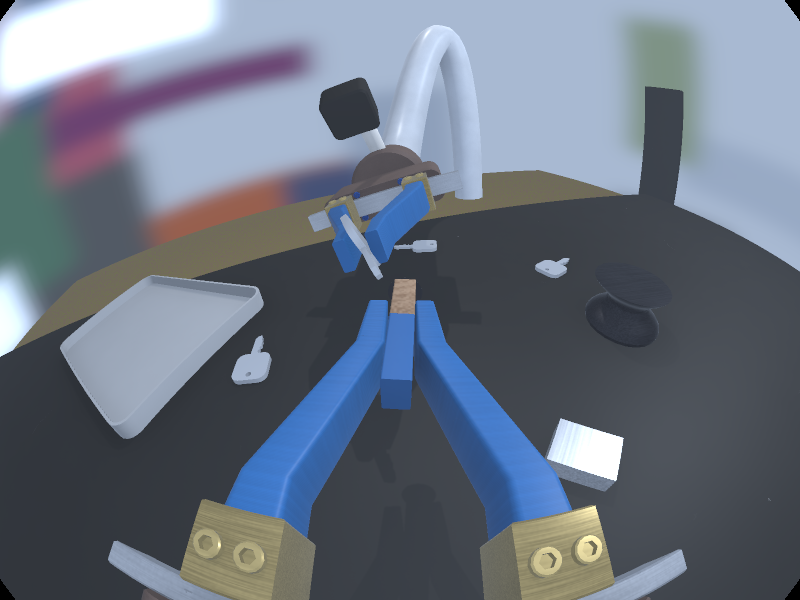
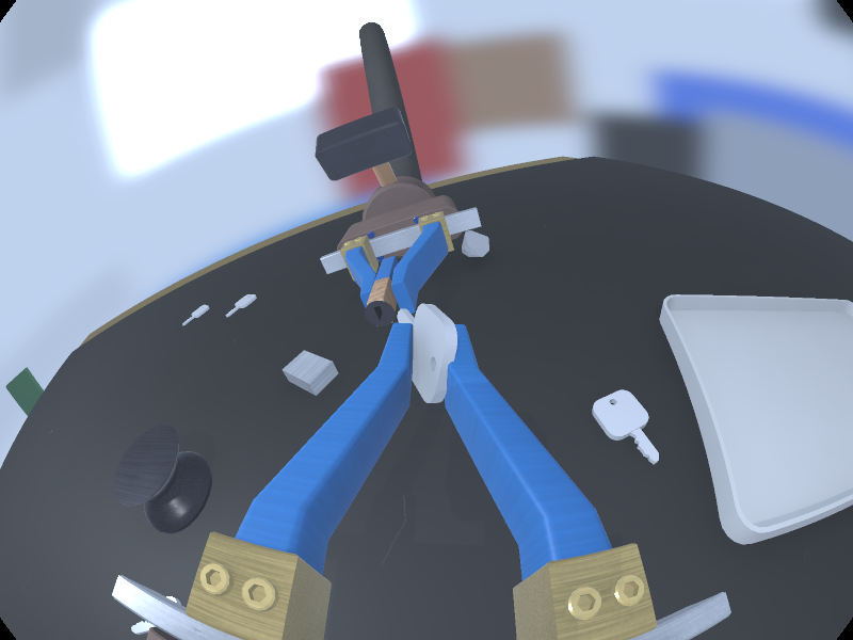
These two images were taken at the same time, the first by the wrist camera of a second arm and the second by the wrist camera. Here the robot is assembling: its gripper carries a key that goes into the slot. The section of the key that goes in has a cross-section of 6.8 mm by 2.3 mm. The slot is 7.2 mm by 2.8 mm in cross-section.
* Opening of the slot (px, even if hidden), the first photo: (405, 292)
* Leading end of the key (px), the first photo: (379, 276)
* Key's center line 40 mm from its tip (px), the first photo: (356, 234)
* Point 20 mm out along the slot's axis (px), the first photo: (407, 267)
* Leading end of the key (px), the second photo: (400, 314)
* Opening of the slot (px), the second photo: (379, 313)
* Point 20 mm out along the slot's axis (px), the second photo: (372, 343)
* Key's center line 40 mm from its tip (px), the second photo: (438, 363)
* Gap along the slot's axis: 8.0 mm
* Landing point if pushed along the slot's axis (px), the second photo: (402, 304)
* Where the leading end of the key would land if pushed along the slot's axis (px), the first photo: (376, 287)
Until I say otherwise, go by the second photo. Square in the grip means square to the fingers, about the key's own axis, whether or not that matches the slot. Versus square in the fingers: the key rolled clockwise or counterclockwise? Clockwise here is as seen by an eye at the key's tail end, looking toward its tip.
Clockwise
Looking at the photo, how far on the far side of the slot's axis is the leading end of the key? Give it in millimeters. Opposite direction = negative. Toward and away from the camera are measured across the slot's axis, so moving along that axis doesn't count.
-7.0
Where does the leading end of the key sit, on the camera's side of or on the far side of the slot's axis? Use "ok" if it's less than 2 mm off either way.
Camera's side
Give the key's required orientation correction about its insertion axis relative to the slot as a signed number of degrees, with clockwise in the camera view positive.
-30°
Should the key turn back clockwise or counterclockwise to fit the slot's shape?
counterclockwise
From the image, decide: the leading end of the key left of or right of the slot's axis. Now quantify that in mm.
Right, 8.1 mm
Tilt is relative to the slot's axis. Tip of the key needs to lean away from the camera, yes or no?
No
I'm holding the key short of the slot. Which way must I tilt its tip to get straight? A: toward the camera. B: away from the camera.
A
